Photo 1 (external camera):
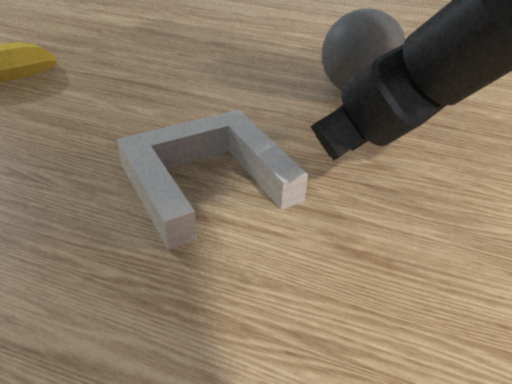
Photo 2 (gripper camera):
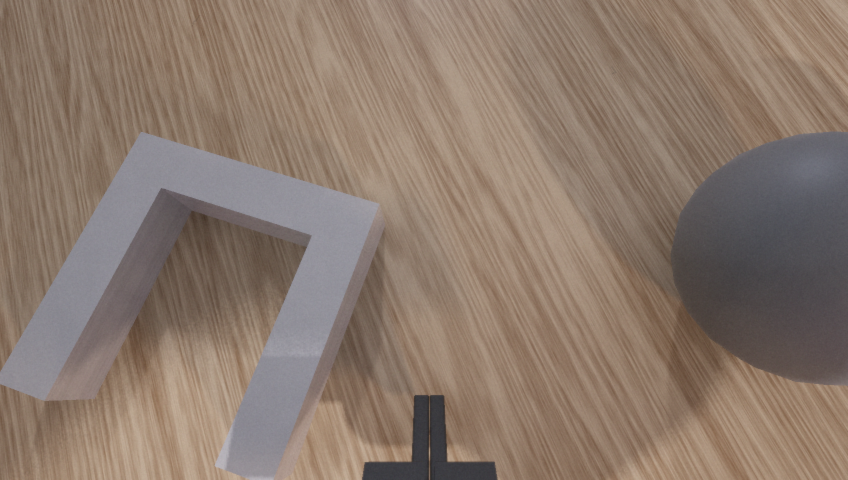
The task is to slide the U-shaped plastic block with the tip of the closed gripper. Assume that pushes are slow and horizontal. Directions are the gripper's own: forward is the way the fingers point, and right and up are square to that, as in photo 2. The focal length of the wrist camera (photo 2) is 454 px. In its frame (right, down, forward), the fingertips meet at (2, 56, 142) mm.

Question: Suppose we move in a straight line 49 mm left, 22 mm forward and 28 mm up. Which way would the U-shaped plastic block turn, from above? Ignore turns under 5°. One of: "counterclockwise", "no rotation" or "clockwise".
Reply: no rotation

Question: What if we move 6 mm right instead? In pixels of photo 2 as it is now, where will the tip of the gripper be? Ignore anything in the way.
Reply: (448, 417)
